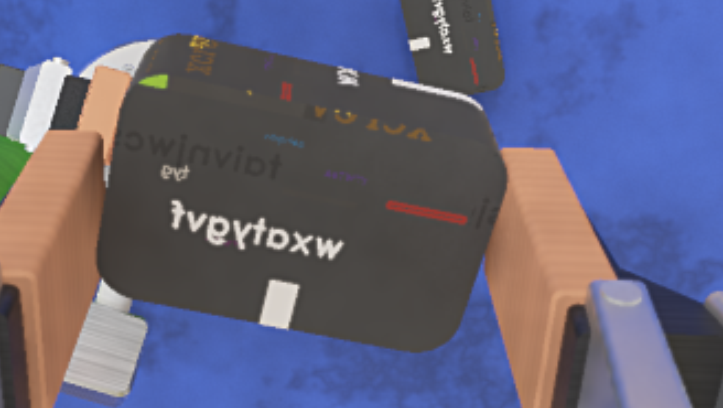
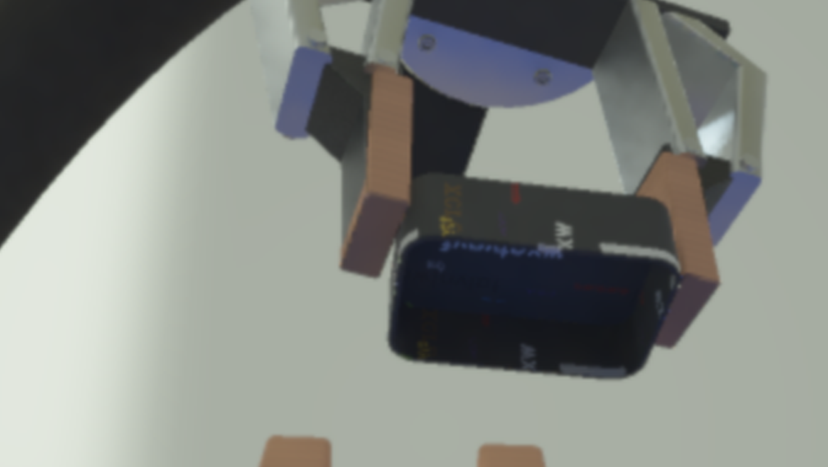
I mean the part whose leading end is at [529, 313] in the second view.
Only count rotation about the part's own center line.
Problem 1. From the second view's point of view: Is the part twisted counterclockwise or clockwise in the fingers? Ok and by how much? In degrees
11° counterclockwise
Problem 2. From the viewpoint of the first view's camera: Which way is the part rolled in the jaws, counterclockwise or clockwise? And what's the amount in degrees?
11° clockwise
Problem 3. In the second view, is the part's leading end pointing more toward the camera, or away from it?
toward
